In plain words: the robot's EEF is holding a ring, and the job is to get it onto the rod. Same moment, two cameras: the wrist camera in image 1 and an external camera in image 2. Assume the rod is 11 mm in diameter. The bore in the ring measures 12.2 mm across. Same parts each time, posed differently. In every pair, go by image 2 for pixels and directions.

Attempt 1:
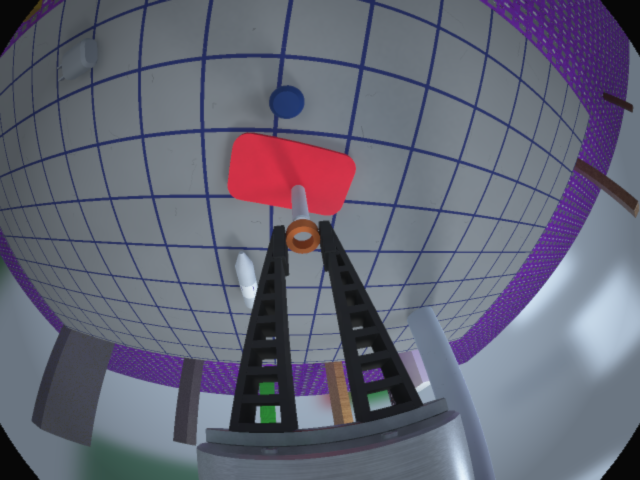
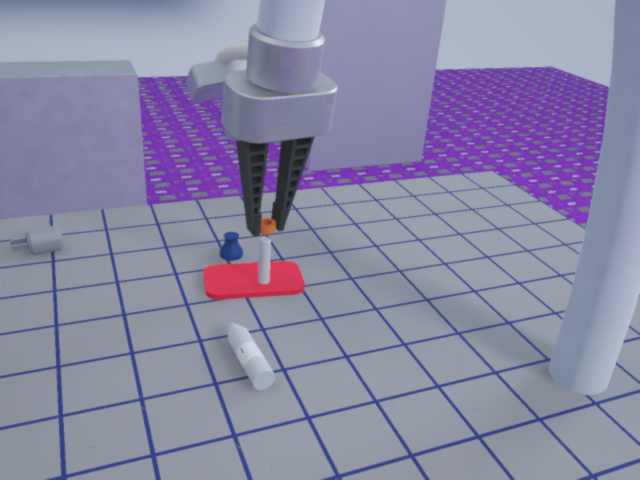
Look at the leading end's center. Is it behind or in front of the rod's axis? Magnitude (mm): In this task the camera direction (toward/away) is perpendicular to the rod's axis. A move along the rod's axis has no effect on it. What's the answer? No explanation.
0.0 mm
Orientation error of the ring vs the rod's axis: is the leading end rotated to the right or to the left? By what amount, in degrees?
0°
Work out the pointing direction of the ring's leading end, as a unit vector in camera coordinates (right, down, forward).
[-0.07, 0.88, 0.48]

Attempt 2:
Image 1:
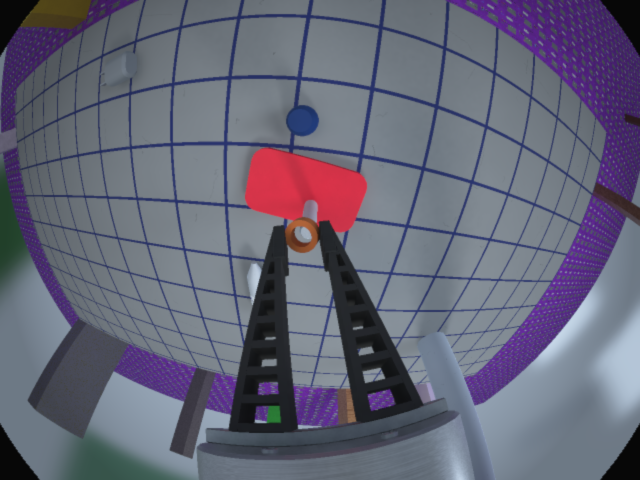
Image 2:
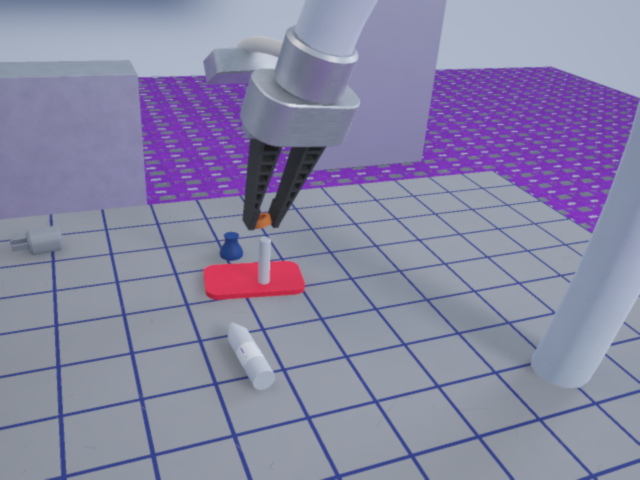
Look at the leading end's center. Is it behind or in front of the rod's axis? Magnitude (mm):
behind, 5.2 mm
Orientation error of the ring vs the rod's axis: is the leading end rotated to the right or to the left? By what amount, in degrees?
right, 15°
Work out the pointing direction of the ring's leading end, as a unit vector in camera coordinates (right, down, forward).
[0.19, 0.90, 0.40]

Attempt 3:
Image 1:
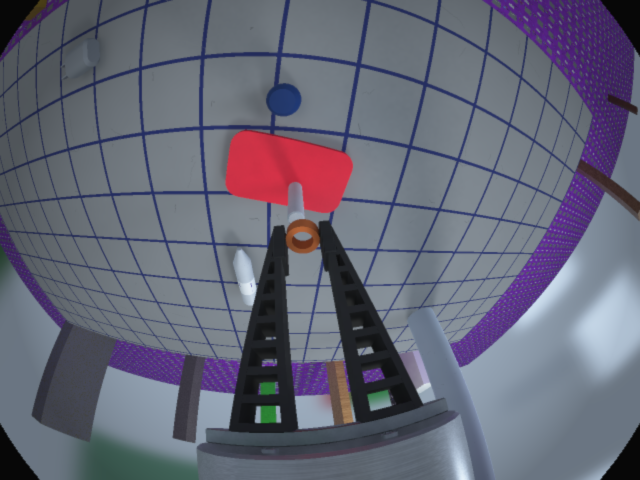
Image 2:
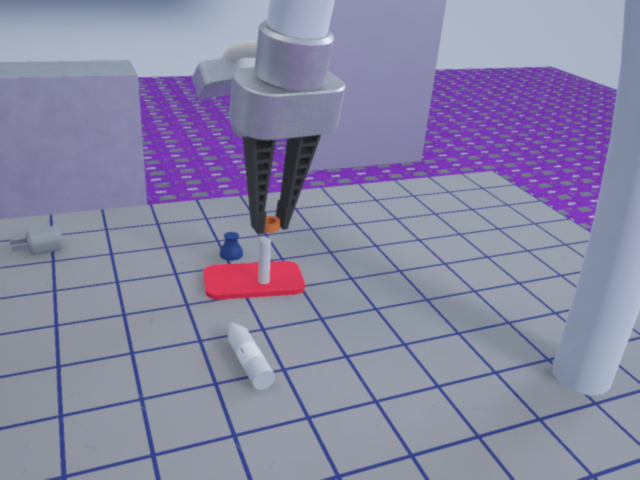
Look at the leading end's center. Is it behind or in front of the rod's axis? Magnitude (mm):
behind, 0.1 mm
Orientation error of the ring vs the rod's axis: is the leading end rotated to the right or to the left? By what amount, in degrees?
right, 4°
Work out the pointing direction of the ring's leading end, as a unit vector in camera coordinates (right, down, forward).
[-0.01, 0.86, 0.51]
